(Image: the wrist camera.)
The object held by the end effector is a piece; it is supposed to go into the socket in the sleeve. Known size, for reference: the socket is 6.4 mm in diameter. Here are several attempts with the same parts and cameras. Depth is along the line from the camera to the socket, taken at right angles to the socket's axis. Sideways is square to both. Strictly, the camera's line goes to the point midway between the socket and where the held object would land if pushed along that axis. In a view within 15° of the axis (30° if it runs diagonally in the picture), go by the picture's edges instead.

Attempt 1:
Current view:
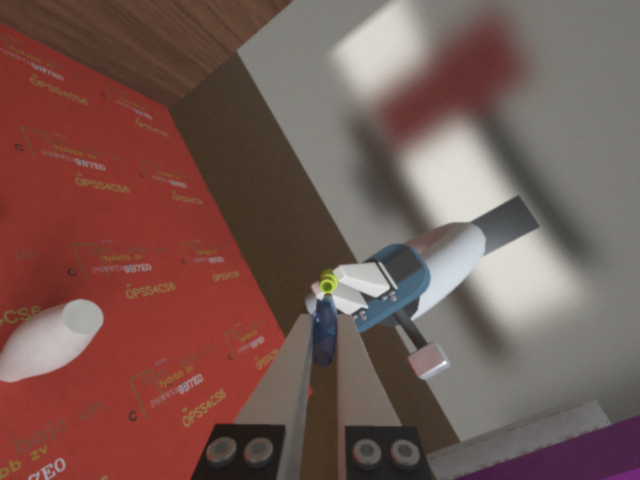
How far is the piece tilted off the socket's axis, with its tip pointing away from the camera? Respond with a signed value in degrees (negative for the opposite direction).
0
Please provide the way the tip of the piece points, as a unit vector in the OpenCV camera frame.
[0.02, -0.14, 0.99]

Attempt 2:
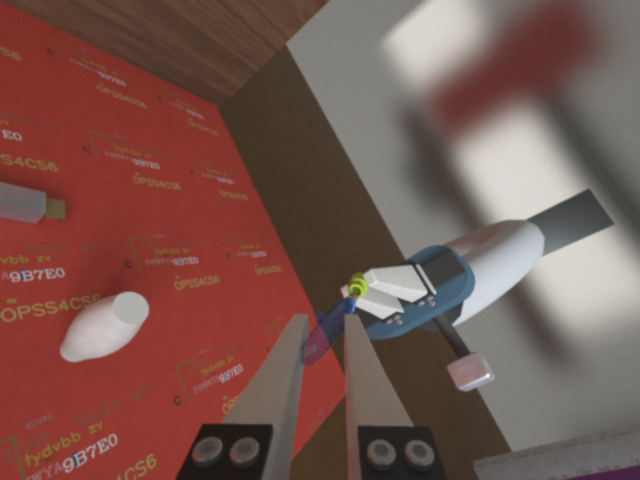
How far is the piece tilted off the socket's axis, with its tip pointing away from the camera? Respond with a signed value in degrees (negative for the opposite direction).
-3
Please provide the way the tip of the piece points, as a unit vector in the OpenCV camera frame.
[0.32, -0.15, 0.93]

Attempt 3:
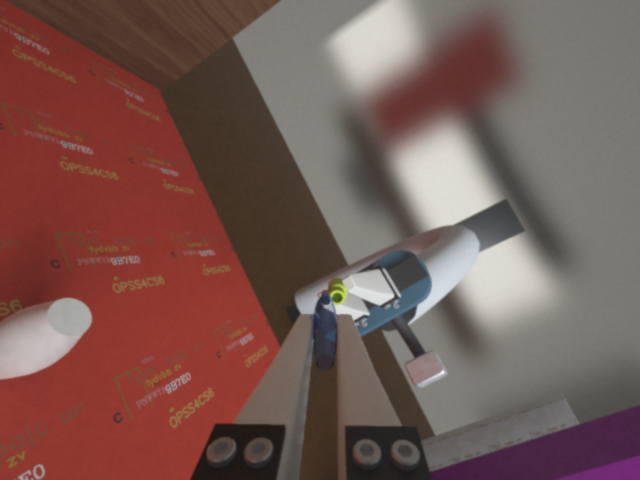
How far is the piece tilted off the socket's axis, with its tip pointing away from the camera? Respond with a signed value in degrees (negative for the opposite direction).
-3
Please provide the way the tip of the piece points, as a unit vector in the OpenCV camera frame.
[0.00, -0.19, 0.98]
